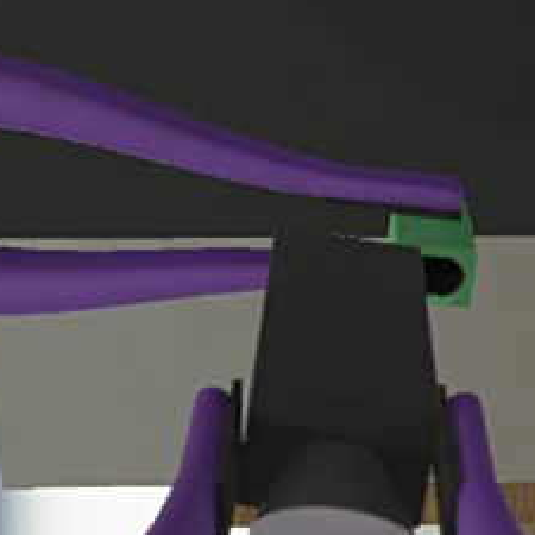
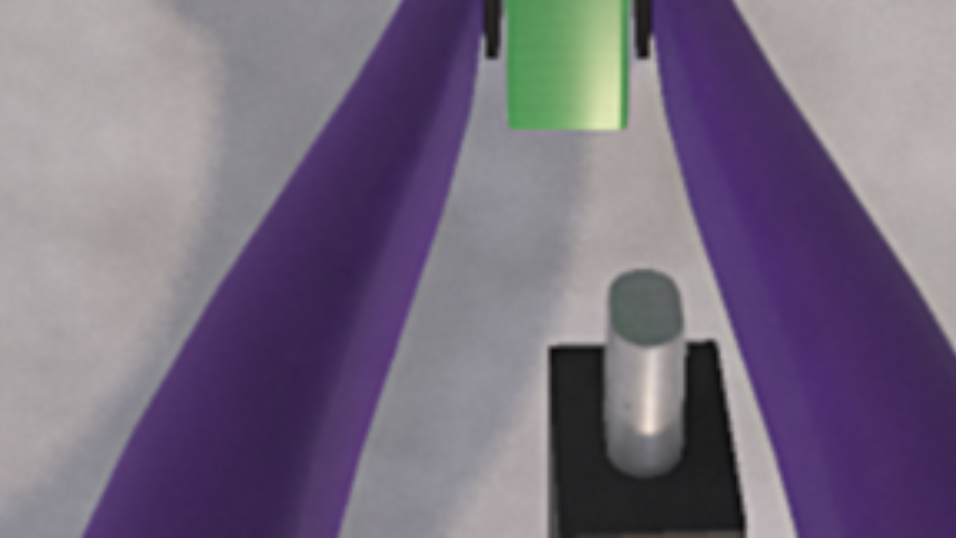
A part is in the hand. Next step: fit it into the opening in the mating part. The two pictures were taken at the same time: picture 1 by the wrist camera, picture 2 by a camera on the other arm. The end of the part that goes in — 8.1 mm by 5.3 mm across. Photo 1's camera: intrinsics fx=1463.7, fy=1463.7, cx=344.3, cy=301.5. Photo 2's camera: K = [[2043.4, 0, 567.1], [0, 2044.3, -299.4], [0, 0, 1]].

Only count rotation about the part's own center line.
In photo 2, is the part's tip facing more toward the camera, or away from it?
Toward
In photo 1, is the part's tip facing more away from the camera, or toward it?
Away
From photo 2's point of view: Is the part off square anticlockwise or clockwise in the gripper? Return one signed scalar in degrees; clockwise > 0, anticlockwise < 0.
-7
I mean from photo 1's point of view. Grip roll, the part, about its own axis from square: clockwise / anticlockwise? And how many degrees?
Clockwise, 7°
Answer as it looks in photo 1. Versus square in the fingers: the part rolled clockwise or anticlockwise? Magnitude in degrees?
Clockwise, 7°
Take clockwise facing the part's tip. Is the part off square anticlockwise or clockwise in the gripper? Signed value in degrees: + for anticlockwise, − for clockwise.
7
